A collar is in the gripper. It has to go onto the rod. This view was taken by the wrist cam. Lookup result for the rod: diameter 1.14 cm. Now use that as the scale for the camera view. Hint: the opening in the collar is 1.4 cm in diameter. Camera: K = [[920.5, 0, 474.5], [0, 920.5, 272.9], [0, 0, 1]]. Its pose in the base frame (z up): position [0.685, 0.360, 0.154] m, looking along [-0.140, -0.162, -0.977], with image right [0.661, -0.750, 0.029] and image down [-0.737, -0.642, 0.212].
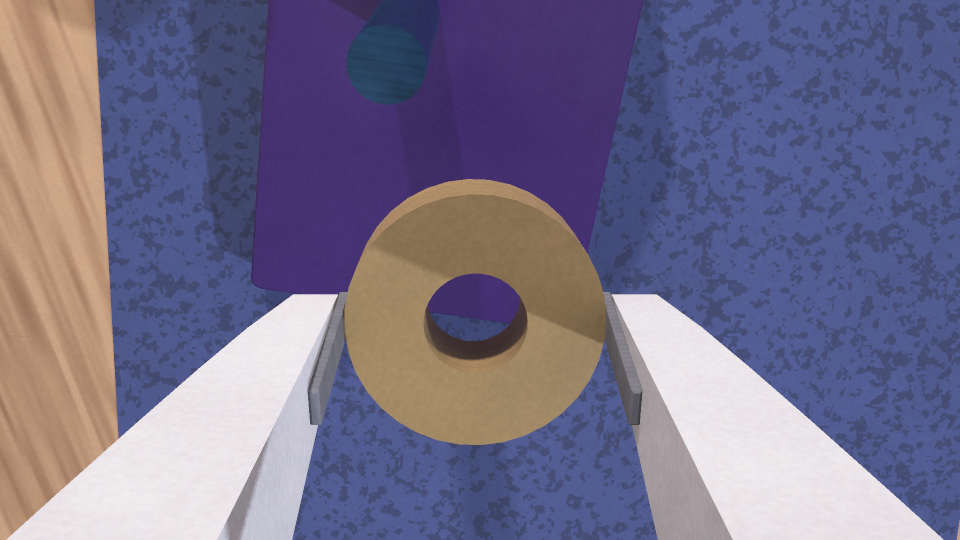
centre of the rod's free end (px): (386, 65)
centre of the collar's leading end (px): (473, 296)
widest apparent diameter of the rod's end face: 82 px
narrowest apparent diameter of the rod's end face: 78 px
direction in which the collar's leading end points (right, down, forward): [-0.02, -0.24, 0.97]
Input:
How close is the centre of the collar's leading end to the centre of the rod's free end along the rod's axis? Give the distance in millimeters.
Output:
Hard to tell from nearly end-on: roughly 4 to 18 mm. A side view would settle it.
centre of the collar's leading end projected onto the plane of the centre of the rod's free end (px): (473, 274)
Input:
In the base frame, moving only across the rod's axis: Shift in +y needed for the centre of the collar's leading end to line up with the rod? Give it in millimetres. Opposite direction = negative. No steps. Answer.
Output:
30
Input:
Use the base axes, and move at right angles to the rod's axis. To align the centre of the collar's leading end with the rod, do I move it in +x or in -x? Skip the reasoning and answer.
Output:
+x
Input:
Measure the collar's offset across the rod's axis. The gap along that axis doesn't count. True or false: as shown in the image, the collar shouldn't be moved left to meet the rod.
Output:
False
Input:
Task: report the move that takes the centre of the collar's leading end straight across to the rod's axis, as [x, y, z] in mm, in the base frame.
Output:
[15.6, 30.5, 6.1]
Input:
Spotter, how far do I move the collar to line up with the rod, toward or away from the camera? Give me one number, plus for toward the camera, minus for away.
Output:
+30 mm
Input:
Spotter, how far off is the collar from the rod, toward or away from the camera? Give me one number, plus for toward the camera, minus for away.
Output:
-30 mm
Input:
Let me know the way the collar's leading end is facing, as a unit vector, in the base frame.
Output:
[0.03, 0.02, -1.00]
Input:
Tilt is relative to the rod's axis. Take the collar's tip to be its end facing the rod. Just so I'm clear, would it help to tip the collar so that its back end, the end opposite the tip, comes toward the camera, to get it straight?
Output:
No
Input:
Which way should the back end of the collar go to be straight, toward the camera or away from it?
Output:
Away from the camera, by 10°.
